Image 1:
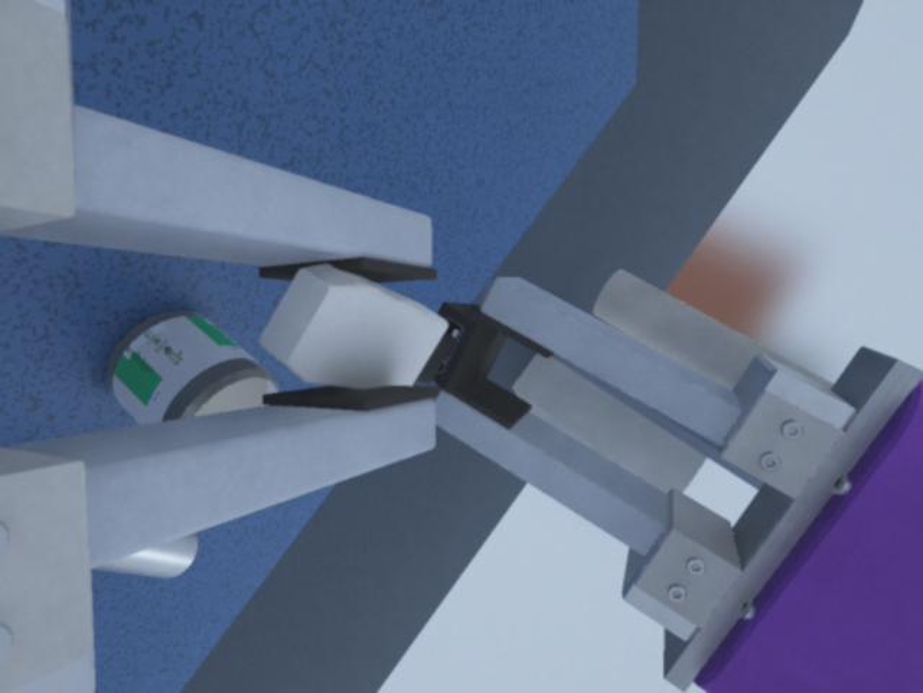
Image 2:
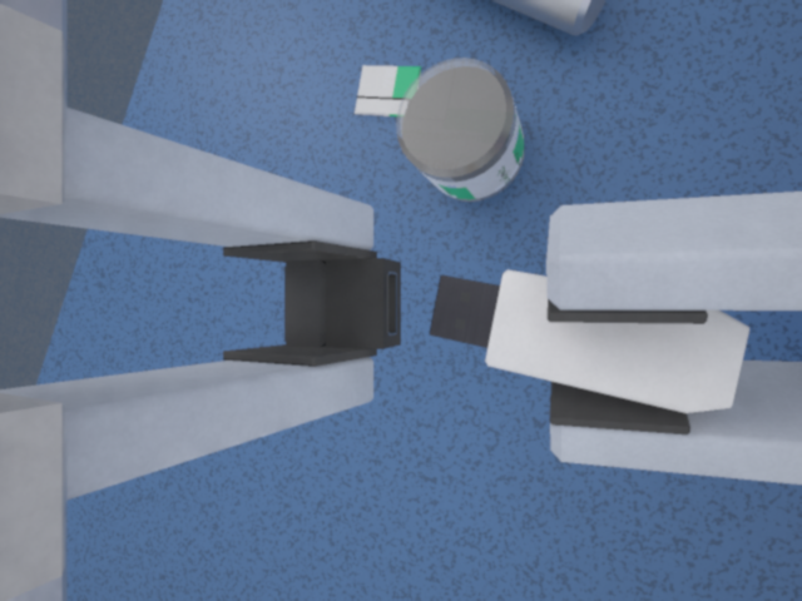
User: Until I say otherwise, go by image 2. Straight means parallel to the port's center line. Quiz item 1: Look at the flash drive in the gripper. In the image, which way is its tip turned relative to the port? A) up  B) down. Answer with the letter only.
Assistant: A

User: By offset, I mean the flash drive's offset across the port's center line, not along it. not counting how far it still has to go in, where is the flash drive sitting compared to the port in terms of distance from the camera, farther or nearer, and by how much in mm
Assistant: nearer, 4.9 mm

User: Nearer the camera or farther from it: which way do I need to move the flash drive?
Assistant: Farther from it.
